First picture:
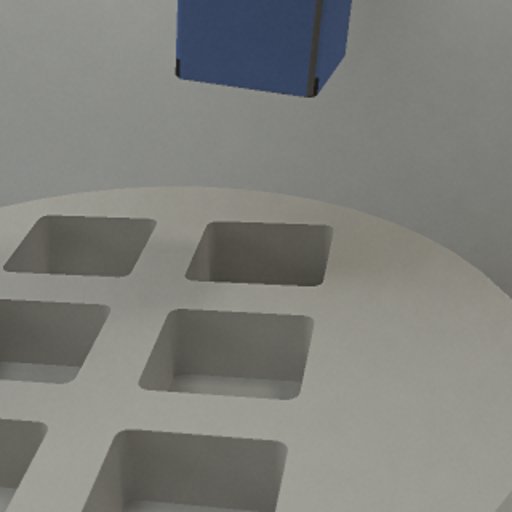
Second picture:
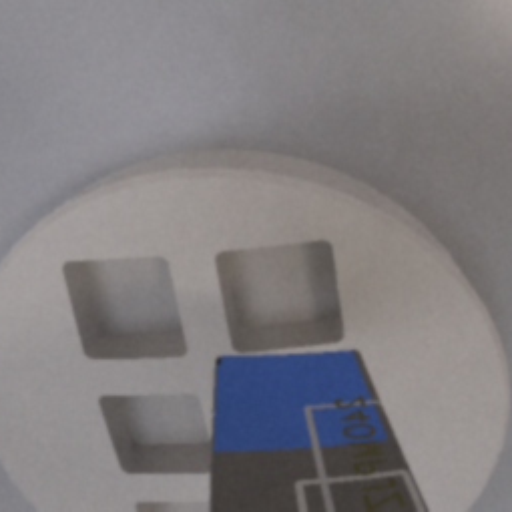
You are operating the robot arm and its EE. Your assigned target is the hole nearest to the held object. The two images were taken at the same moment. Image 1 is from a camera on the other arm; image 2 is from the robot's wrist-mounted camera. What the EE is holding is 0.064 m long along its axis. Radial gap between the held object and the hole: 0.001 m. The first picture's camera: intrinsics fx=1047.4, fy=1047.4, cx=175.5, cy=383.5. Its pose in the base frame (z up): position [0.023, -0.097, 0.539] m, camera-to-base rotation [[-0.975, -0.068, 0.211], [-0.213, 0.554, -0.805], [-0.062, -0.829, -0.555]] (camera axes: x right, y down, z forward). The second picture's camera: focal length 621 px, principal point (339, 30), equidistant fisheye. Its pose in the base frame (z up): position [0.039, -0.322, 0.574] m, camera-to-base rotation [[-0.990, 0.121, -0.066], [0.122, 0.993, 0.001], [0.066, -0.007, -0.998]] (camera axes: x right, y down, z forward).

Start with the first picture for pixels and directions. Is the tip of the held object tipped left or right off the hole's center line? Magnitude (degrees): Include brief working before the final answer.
Tip at (262, 67)
10 mm back along its center line: (267, 3)
If it were straight, that would be at (261, 2)
The difference has a component of 6.0 px right
At about 6.49 px/mm, that's 6.0 / 6.49 = 0.9 mm
Its tail end leans asin(0.9 / 10) = 5° that way, so its tip points left
Final answer: 5 deg left
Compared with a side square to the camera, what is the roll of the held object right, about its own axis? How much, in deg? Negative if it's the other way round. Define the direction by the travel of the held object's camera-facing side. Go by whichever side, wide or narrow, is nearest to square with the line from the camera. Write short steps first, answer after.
Across its tip, its midline runs from (198, 58) to (329, 76)
Square to the camera, that would run from (195, 63) to (330, 71)
So it's rolled about 14° left
Final answer: -14
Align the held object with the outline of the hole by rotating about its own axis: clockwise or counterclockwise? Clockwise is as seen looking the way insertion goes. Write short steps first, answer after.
Across its tip, its midline runs from (198, 58) to (329, 76)
Matched to the hole, that would run from (196, 60) to (330, 73)
So it's rolled about 7° clockwise
Final answer: Counterclockwise
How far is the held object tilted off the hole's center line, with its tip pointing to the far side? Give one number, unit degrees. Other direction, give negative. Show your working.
If it were straight, the held object would be seen about 73° from end-on
It's seen about 72° from end-on
Its tail end leans 73 - 72 = 1° to the near side, so its tip points to the far side
Final answer: 1
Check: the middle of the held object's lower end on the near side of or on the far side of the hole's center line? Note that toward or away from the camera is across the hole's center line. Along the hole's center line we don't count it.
Near side
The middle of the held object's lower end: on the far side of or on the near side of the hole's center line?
Near side
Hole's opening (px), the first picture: (261, 251)
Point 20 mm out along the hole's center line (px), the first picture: (259, 147)
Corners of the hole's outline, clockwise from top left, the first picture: (208, 220), (335, 225), (322, 287), (182, 280)
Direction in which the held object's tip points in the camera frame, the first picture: [-0.03, 0.82, 0.57]
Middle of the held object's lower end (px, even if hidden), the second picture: (289, 411)
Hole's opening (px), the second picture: (280, 299)
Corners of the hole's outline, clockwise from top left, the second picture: (213, 251), (331, 238), (345, 341), (233, 353)
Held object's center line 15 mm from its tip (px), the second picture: (299, 467)
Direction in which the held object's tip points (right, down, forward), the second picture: [-0.16, 0.02, 0.99]
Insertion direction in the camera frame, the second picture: [-0.07, 0.01, 1.00]
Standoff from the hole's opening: 35.4 mm
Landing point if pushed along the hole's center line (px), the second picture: (291, 318)
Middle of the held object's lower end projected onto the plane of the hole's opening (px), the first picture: (265, 264)
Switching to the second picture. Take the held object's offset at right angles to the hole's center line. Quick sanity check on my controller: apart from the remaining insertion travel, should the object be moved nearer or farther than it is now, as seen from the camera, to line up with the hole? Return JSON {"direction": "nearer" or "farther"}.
{"direction": "nearer"}
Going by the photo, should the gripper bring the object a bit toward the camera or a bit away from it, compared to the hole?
A bit toward the camera, 4.5 mm.
